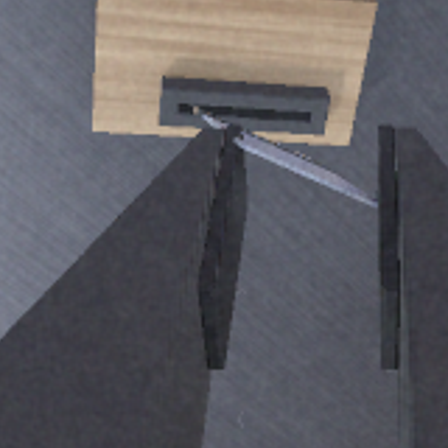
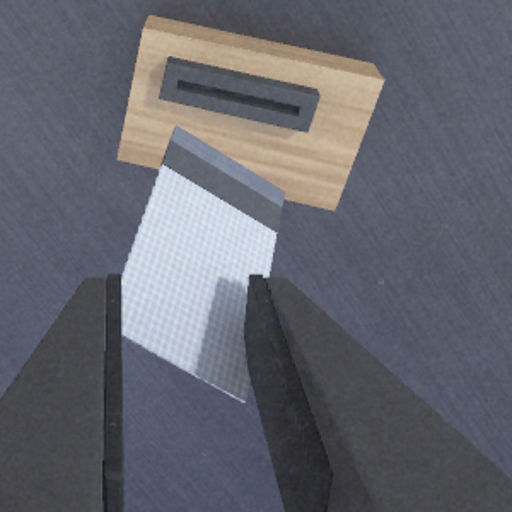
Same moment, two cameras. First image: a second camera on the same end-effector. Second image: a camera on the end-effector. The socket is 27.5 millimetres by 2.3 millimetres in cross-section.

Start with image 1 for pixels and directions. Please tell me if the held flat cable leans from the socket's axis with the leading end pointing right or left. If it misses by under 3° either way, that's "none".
left

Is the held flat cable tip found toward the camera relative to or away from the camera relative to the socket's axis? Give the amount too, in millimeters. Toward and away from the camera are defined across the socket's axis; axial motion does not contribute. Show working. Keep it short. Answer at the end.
Image 1: leading end at (257, 137), socket at (245, 113)
Image 2: leading end at (230, 160), socket at (237, 98)
Let g be the gap along the axis, d the offset away from image 1's camera, and s the offset to the right in image 1
s ≈ 1.6 mm
In image 1 it looks 4.8 mm out along the axis: 0.54 g + 0.84 d - 0.01 s = 4.8
In image 2 it looks 12.2 mm out along the axis: 0.37 g - 0.93 d - 0.06 s = 12.2
Solving: g = 18.2 mm, d = -6.0 mm
Answer: 6.0 mm toward

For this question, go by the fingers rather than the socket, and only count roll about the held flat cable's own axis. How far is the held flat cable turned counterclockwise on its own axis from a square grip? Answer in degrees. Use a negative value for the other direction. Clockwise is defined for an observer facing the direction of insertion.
-27

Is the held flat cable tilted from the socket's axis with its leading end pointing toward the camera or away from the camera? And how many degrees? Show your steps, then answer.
Leading end at (257, 137)
30 mm back along its center line: (299, 166)
If it were straight, that would be at (271, 240)
The difference has a component of 57.6 px toward the camera
At about 4.92 px/mm, that's 57.6 / 4.92 = 11.7 mm
Its rear end leans asin(11.7 / 30) = 23° that way, so its leading end points away from the camera
Answer: 23° away

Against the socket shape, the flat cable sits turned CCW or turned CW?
CW

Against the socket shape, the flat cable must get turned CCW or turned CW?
CCW
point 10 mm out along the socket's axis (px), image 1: (249, 140)
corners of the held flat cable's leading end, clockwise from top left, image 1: (195, 106), (319, 162), (316, 168), (192, 111)
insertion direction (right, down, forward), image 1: [-0.16, -0.56, 0.81]
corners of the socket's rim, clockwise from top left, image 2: (178, 80), (300, 107), (297, 116), (176, 89)
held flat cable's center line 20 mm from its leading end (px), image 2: (207, 244)
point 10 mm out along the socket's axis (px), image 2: (238, 116)
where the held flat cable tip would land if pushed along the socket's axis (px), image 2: (229, 122)
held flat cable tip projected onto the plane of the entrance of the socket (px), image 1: (250, 87)

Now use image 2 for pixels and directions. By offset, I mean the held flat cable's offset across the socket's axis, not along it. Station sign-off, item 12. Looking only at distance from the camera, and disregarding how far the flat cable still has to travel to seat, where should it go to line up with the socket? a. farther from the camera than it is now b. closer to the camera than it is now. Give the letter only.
b

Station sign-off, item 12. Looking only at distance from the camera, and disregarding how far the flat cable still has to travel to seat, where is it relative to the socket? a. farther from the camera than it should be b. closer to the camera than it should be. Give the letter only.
a
